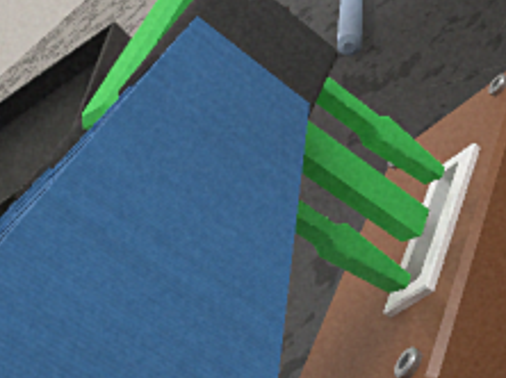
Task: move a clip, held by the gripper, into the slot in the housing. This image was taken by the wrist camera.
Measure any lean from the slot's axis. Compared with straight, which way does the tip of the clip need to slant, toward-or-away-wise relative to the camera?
Toward the camera
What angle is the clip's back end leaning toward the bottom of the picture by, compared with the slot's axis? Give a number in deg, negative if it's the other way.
0
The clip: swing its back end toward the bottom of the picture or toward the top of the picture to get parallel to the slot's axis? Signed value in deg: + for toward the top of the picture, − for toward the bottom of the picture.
0
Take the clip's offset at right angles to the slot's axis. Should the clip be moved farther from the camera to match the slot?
Yes
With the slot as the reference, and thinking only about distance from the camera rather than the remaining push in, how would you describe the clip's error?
Closer to the camera than the target
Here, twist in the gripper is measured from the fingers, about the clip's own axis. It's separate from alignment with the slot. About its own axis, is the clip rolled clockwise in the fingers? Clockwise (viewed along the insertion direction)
yes
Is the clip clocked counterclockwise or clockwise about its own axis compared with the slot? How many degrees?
clockwise, 8°
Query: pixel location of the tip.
(417, 227)
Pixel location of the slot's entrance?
(430, 222)
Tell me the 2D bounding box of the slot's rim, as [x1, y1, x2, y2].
[397, 159, 459, 291]
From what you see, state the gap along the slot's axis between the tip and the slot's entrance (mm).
3.4 mm
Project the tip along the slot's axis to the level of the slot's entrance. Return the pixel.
(435, 239)
